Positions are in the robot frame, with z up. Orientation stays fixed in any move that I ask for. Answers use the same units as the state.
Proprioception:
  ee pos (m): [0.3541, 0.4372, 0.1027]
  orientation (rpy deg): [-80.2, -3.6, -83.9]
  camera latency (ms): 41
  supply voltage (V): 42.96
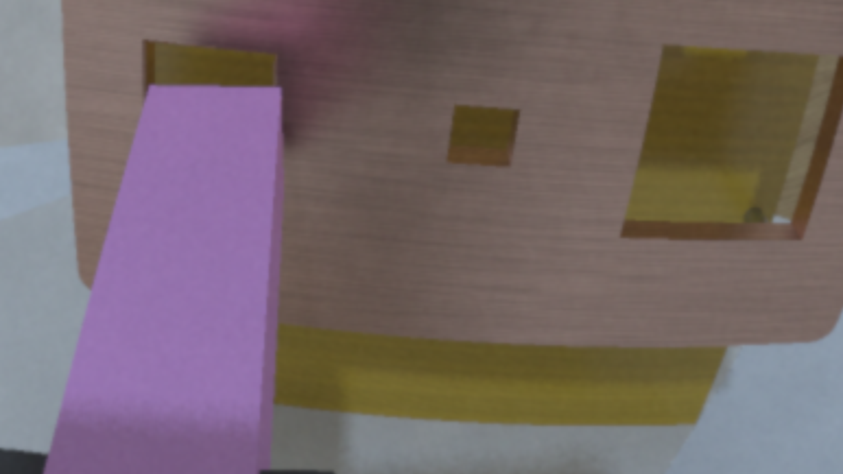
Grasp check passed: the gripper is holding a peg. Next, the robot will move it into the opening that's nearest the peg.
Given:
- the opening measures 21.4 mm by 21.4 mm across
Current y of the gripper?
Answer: 0.4372 m
